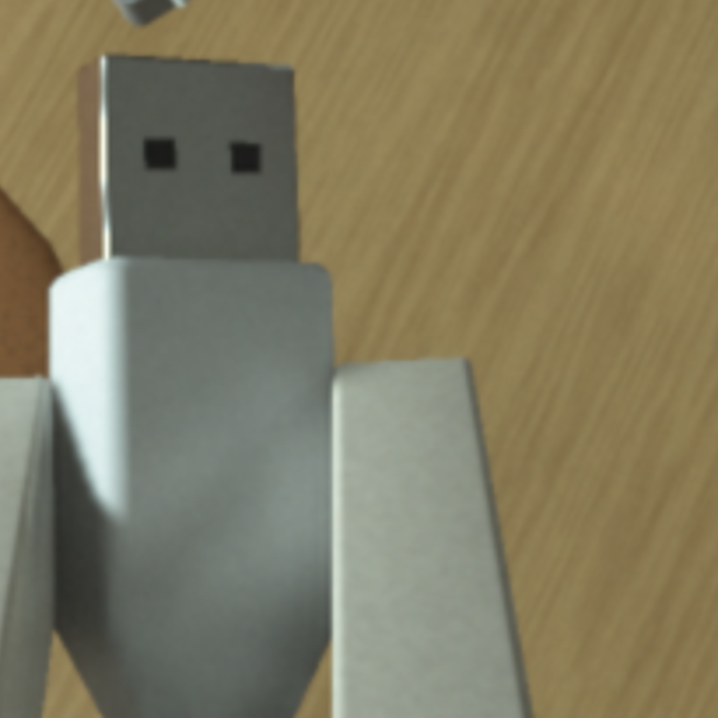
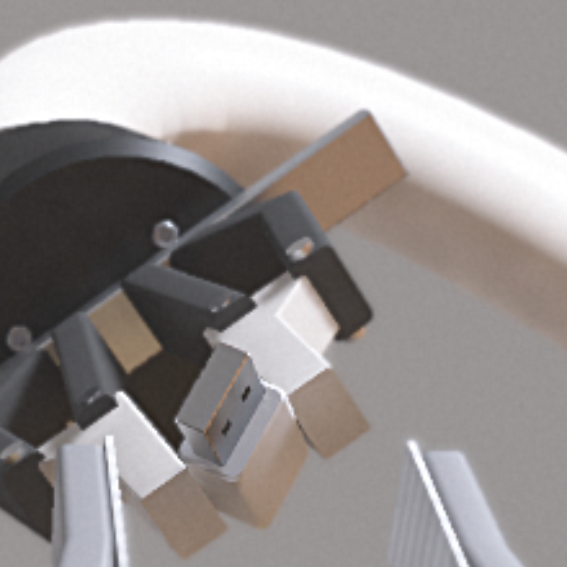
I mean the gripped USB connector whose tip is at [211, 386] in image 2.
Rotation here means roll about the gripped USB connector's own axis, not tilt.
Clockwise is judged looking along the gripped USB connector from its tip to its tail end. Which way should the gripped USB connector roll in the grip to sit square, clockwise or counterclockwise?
Clockwise

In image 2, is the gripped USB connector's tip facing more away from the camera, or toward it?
Toward

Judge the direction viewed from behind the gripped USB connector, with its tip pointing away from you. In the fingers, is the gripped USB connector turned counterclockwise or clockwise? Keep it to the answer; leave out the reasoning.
Clockwise

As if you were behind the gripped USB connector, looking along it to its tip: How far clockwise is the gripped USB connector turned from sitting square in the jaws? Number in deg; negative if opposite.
27
